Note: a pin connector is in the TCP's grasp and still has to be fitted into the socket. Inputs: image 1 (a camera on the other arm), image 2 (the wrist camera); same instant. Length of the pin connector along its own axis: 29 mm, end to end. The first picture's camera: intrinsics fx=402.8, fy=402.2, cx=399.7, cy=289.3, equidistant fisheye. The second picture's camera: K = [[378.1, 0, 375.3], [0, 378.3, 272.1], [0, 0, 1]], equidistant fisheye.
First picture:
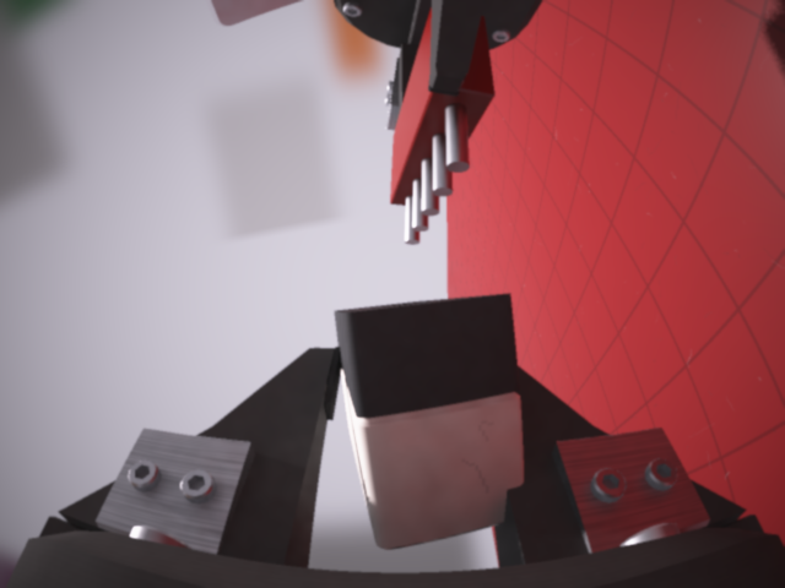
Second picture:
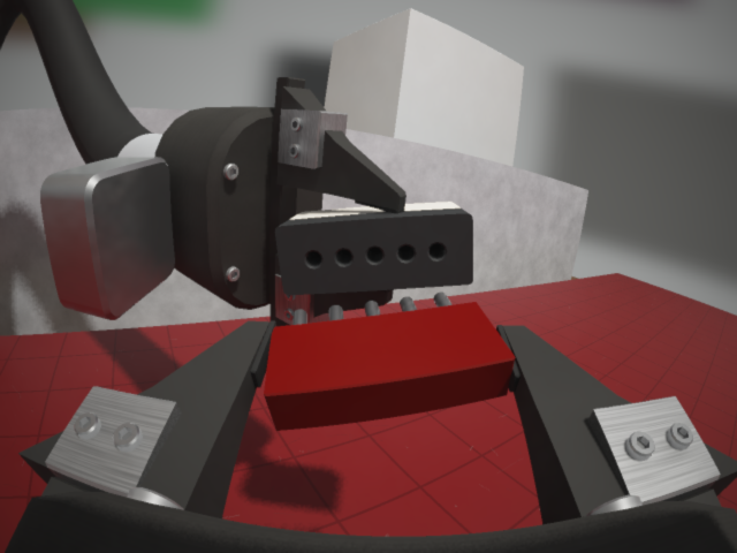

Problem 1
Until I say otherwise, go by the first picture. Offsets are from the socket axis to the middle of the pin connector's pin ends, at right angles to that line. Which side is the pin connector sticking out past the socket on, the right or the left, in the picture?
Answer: right

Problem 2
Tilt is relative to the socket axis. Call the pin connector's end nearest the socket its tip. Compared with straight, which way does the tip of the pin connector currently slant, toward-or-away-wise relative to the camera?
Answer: Toward the camera

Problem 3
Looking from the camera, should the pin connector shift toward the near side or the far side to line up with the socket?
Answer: Near side

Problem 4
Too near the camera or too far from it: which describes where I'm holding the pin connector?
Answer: Too far from it.

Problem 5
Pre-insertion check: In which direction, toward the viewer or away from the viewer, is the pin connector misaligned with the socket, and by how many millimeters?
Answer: Away from the viewer, 1.0 mm

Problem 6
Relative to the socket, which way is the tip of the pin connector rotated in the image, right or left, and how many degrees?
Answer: Left, 8 degrees

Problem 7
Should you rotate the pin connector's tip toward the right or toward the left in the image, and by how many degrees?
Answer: Toward the right, 8°
